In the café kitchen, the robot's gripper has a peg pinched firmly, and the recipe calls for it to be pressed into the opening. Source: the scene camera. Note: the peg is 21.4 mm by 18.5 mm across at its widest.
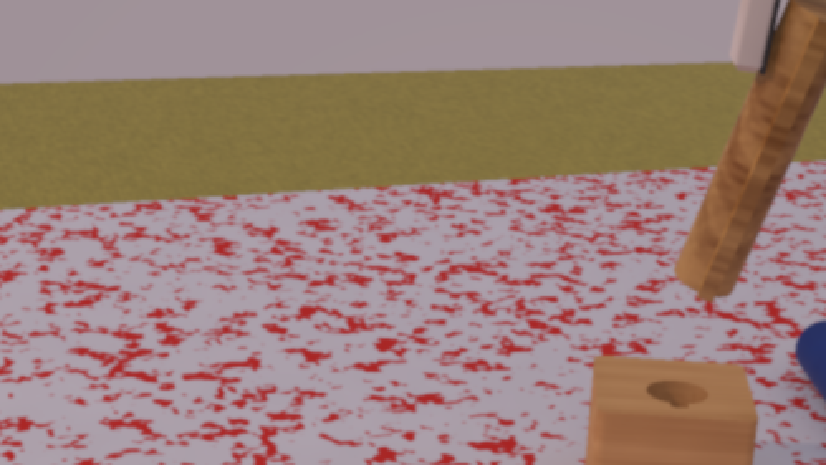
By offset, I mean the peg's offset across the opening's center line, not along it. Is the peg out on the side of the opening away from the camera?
No
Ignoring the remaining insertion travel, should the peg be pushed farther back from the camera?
Yes.
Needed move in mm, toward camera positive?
-2 mm
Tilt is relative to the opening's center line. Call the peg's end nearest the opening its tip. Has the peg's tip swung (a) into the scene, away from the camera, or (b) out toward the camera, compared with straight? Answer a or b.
a
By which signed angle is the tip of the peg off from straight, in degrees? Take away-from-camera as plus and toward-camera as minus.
+10°
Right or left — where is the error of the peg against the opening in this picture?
Right
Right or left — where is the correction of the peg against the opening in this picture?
Left
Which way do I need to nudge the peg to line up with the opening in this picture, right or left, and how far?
Left, 4 mm
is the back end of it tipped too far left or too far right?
right
